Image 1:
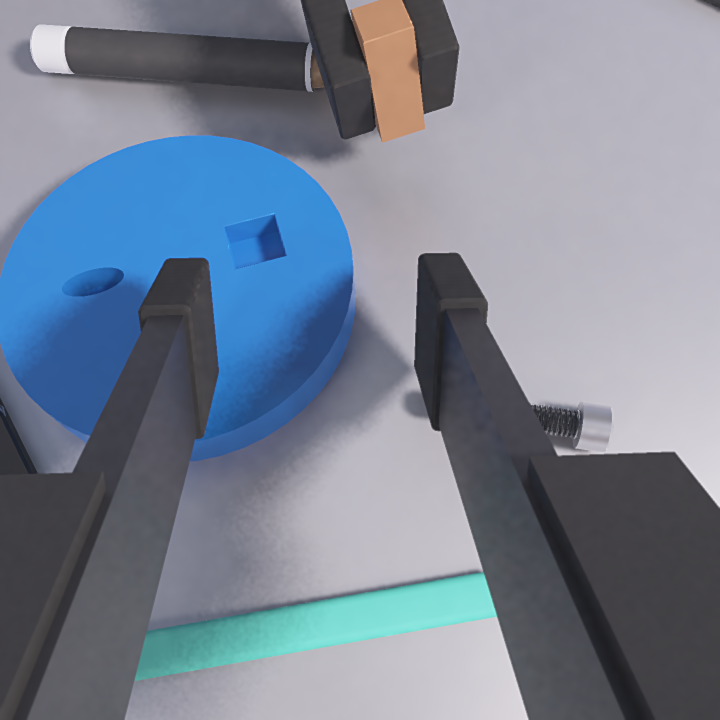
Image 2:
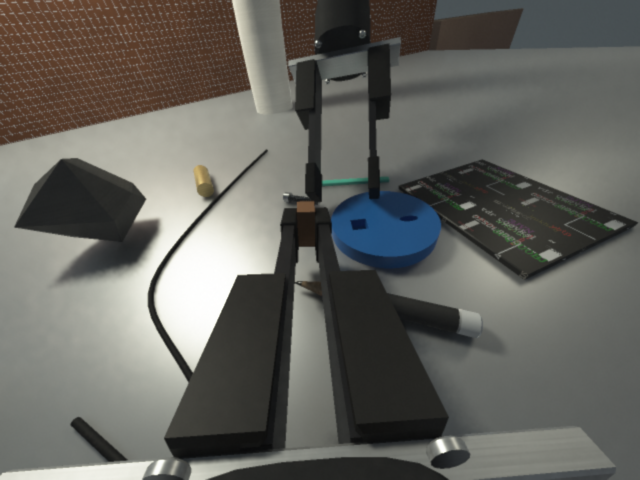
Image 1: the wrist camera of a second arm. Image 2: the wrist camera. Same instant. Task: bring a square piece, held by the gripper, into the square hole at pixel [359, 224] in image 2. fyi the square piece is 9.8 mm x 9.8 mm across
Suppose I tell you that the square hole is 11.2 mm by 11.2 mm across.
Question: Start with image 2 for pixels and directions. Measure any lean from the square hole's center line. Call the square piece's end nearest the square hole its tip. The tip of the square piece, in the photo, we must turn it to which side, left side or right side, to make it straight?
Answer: right
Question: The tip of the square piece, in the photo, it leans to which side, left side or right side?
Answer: left
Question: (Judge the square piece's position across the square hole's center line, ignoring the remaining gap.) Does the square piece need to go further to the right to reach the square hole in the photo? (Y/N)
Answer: Y
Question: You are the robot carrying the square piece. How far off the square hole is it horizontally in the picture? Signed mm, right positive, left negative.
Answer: -36 mm
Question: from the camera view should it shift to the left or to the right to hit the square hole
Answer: to the right
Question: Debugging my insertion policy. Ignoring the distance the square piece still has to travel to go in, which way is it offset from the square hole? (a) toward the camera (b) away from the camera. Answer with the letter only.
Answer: a
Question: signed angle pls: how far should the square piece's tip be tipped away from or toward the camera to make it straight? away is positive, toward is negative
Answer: -2°
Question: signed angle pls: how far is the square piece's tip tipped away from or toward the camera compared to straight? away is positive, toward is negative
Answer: +2°
